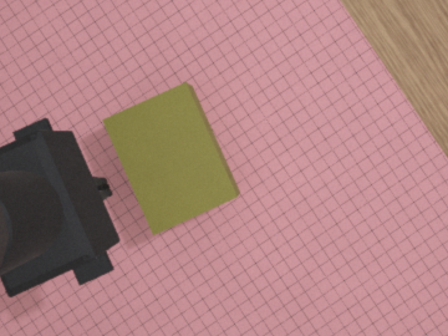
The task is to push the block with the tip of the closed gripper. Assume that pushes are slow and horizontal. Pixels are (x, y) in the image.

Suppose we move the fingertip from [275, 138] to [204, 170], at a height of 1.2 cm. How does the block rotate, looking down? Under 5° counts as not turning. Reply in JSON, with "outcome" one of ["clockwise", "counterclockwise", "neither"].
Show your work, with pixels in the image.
In the image, it goes mostly left.
The center of mass is at [173, 157].
The push's line passes below the center of mass.
Pushing left, below the center of mass, turns it clockwise.
Answer: {"outcome": "clockwise"}
